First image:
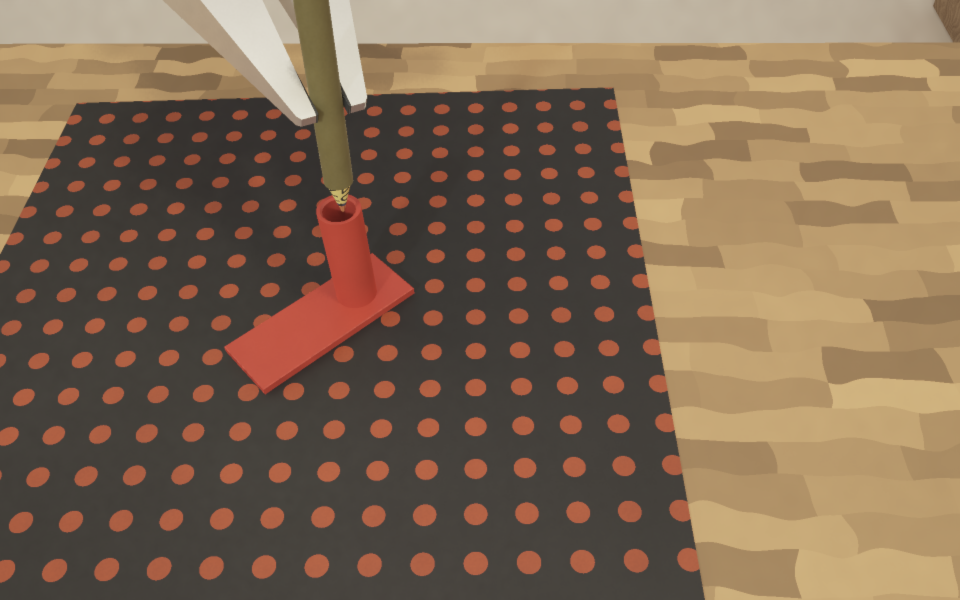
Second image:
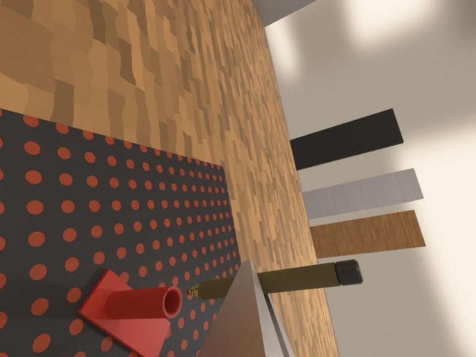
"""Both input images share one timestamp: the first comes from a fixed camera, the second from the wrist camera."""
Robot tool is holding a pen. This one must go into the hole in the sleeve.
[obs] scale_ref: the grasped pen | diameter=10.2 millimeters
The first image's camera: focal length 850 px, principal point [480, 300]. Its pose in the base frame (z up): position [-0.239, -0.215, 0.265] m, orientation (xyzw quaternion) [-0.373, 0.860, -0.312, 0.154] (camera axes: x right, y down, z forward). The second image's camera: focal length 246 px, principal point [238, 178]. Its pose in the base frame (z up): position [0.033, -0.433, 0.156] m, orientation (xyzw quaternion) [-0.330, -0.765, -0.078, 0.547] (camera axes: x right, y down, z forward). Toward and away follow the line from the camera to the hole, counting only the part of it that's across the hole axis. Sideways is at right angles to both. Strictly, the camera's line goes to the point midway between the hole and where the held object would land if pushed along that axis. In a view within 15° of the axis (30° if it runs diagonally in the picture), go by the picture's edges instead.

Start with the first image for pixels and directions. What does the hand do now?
Tilt the pen's back end 2° left, pivoting on its leading end. Shift the pen 1.4 mm left and 6.1 mm away from the camera. Then guide it straight in.
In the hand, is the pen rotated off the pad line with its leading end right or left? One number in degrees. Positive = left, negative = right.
-3
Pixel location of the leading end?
[343, 210]
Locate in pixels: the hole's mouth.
[338, 209]
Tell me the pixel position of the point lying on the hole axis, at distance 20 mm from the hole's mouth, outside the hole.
[329, 167]
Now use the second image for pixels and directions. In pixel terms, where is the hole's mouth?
[172, 301]
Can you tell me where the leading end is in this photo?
[184, 292]
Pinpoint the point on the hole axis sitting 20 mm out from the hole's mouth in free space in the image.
[201, 299]
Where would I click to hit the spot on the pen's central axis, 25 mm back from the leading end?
[219, 288]
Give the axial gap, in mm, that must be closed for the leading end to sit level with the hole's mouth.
4.3 mm
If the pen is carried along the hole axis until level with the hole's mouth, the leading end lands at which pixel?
[178, 293]
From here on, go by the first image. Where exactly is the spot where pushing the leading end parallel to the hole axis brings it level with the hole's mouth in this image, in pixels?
[344, 219]
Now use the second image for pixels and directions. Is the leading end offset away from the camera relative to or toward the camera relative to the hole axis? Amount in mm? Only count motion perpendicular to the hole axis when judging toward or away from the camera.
4.5 mm away
